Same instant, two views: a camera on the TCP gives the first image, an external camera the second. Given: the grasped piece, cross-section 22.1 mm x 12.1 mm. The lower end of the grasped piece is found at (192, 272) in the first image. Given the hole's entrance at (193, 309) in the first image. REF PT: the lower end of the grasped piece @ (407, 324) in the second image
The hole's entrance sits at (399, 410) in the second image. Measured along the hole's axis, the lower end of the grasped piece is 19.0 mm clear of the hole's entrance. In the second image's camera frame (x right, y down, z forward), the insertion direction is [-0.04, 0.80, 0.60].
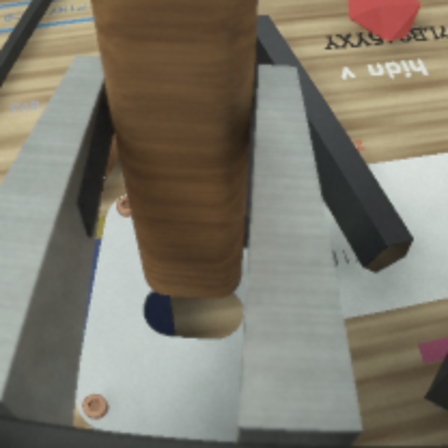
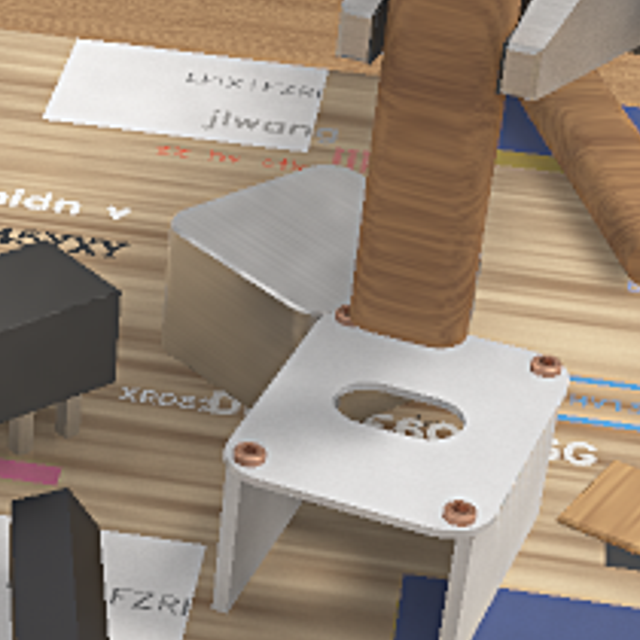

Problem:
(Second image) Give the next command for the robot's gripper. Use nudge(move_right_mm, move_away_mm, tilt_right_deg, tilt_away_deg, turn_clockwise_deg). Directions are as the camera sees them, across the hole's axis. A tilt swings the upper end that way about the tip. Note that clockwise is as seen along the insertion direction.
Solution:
nudge(0.7, 0.9, 0, 0, 0)
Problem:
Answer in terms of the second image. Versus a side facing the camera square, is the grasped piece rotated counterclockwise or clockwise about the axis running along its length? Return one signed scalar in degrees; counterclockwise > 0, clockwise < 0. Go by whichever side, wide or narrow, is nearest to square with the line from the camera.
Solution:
-14.0
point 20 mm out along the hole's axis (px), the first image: (190, 274)
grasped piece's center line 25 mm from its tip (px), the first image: (188, 215)
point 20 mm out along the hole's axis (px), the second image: (412, 317)
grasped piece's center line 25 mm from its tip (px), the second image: (425, 201)
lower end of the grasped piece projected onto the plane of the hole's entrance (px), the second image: (395, 412)
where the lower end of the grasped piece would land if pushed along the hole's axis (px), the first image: (195, 306)
